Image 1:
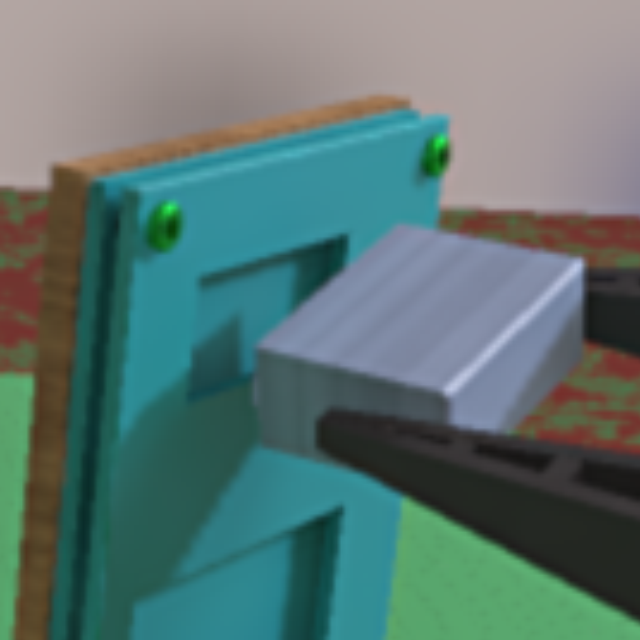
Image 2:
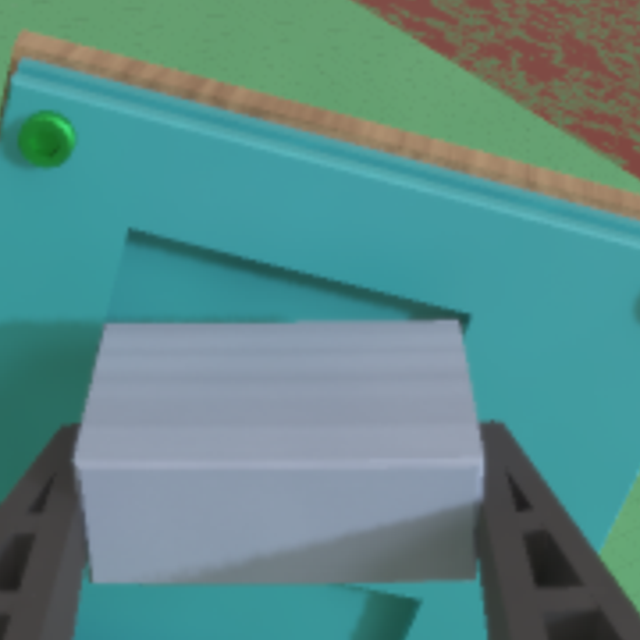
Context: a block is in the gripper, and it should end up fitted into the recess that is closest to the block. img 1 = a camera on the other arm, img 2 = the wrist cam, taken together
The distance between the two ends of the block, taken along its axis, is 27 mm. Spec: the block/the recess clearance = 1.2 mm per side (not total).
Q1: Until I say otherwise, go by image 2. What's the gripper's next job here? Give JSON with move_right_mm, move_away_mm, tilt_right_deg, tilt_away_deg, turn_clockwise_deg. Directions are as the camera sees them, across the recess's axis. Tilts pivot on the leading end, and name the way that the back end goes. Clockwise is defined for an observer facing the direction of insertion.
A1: {"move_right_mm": -0.2, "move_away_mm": -0.6, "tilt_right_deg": 0, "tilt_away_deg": 0, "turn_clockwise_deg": 17}
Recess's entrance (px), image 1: (271, 315)
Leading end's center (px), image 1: (327, 331)
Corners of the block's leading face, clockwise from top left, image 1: (253, 347), (393, 228), (395, 317), (258, 439)
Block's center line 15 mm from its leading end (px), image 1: (430, 355)
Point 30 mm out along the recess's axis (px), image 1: (475, 363)
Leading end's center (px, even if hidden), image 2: (283, 379)
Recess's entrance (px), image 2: (282, 336)
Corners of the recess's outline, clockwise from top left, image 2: (128, 227), (472, 314), (425, 435), (95, 356)
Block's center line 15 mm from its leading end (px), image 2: (281, 455)
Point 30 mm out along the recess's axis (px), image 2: (278, 488)
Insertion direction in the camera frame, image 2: [-0.01, -0.41, 0.91]
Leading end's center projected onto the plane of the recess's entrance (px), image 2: (284, 340)
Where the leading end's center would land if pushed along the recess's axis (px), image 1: (271, 318)
